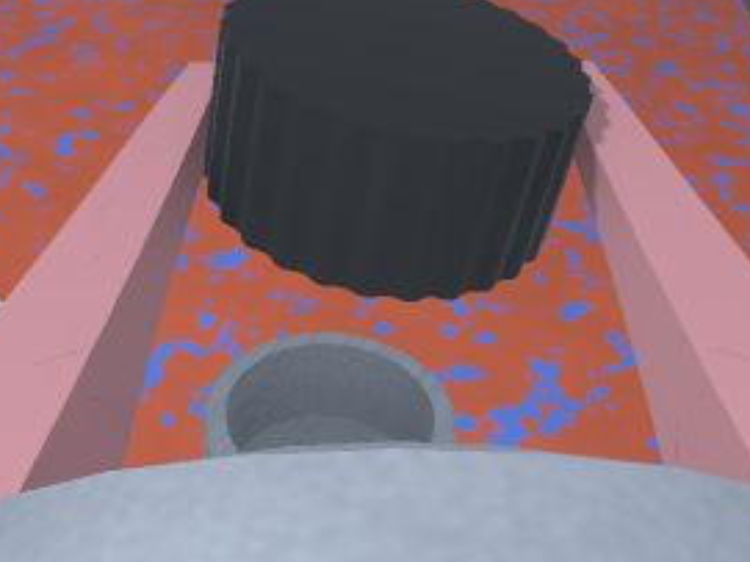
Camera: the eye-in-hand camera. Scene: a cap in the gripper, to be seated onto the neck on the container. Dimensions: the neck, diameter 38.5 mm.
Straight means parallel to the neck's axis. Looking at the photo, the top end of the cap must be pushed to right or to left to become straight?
left
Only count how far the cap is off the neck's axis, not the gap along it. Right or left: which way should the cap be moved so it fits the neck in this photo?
left
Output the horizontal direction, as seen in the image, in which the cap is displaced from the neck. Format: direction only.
right
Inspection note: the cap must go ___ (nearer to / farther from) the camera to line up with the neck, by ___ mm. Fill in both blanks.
Nearer to, 6 mm
